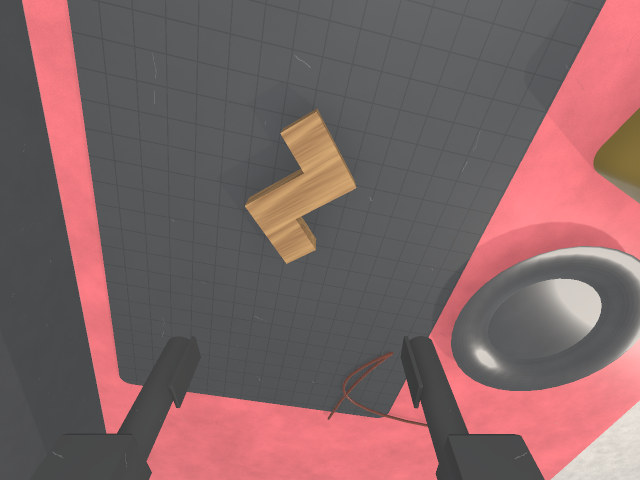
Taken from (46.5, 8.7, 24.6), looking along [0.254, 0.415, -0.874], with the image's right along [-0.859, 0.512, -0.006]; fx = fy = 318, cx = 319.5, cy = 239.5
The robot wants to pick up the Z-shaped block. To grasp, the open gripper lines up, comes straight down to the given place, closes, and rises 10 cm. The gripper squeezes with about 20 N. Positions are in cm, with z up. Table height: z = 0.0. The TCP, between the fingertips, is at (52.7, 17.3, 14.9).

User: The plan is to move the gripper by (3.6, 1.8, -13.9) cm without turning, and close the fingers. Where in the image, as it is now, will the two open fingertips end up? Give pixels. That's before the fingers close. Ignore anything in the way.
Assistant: (235, 249) and (336, 248)

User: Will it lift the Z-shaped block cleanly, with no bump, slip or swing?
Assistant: Yes
